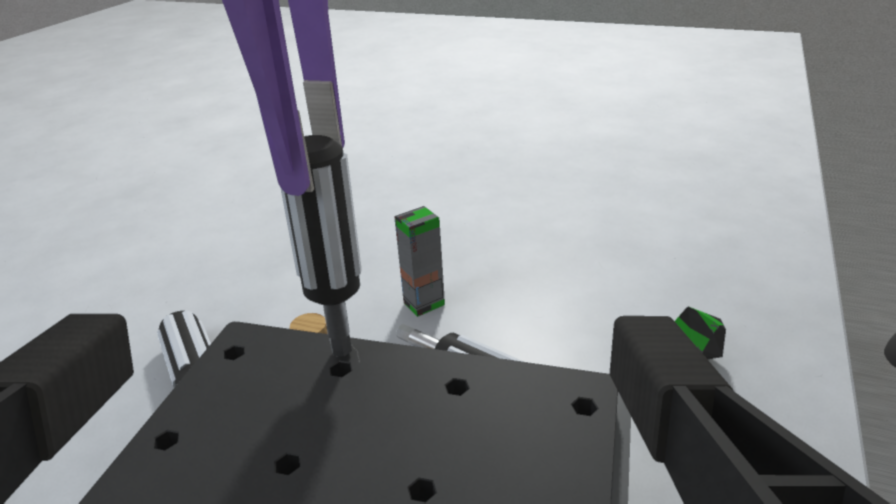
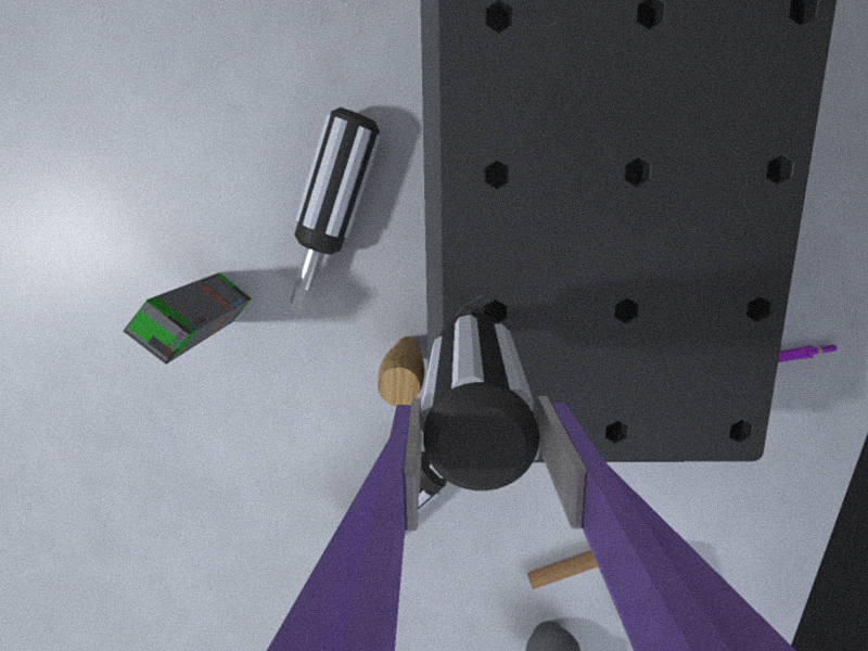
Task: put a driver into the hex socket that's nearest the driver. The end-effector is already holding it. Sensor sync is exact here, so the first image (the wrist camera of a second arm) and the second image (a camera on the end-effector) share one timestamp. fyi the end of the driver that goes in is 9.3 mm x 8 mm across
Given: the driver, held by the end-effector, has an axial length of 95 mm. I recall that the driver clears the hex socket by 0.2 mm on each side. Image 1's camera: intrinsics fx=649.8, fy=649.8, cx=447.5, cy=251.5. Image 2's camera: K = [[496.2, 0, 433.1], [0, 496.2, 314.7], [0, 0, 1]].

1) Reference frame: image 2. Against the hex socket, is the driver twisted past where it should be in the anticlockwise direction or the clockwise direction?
anticlockwise
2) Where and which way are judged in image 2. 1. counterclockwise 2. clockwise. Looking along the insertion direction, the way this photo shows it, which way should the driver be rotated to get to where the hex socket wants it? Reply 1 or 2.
2
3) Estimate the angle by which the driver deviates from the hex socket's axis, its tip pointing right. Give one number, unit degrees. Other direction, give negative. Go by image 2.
+2
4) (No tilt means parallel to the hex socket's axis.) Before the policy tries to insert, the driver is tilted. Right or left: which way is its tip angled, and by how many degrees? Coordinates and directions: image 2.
Right, 2 degrees
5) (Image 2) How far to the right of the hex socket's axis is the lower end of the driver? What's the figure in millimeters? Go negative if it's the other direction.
-9.5
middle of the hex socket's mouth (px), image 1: (340, 368)
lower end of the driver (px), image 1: (341, 351)
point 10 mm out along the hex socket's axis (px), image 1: (337, 350)
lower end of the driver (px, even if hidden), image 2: (471, 321)
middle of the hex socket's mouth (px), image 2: (495, 312)
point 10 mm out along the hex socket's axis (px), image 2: (498, 319)
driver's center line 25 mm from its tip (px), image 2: (473, 340)
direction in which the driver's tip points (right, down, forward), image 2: [0.06, -0.25, 0.97]
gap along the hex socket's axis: 1.3 mm
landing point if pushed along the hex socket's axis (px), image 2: (471, 320)
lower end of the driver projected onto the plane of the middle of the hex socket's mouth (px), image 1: (342, 353)
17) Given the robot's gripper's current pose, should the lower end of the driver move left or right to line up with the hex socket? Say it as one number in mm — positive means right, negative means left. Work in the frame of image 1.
-1.8
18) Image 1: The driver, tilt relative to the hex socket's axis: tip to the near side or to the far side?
near side
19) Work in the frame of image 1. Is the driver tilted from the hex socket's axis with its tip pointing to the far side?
no
